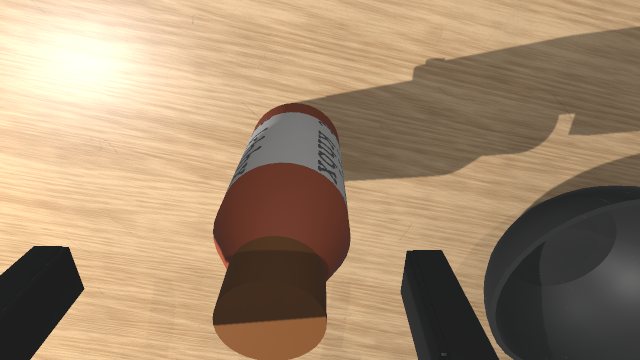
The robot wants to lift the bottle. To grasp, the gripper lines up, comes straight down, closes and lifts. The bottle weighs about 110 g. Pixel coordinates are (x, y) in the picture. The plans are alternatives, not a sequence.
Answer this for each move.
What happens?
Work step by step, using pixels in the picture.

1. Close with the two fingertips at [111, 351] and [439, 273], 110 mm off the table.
Way in: clear.
The fingers overlap it by 4 mm from their tips.
Width at the pads: 27 mm
Once gripped, the pads press on it head-on.
Weight: about 110 g
Center of mass: [288, 193], 1 mm horizontally from the middle of where it's gripped
The pads can hold that.
Answer: It's held firmly, and lifts cleanly.

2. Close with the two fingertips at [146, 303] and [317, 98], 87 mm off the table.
Way in: clear.
The fingers overlap it by 6 mm from their tips.
They meet a corner or a slope.
That's too steep for friction to hold.
Answer: It slips out as the fingers close.
